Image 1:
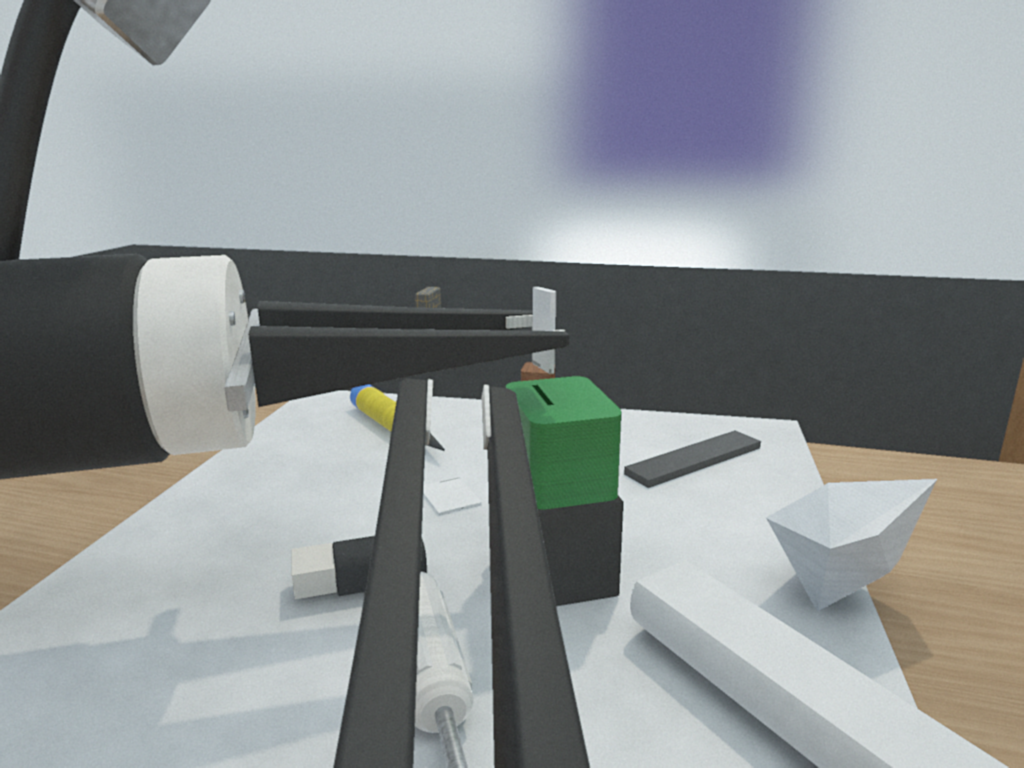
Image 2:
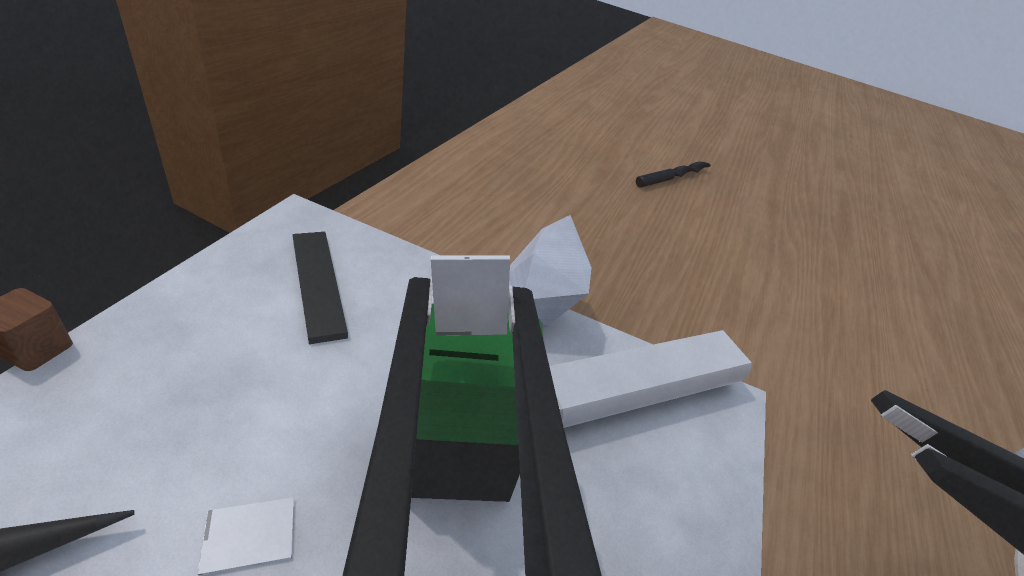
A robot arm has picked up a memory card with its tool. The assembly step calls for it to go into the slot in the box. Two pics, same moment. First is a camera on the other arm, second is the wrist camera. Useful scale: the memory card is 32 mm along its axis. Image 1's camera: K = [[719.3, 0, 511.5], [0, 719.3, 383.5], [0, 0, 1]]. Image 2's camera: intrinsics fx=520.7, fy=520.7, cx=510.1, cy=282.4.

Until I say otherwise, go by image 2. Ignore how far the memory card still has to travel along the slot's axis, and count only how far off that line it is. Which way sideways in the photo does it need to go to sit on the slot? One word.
left
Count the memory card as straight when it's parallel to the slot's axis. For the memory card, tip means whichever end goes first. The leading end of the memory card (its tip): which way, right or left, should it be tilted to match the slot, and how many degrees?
Left, 8°
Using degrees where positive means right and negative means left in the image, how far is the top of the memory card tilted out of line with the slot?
-8°
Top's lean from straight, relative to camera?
2° away from the camera.
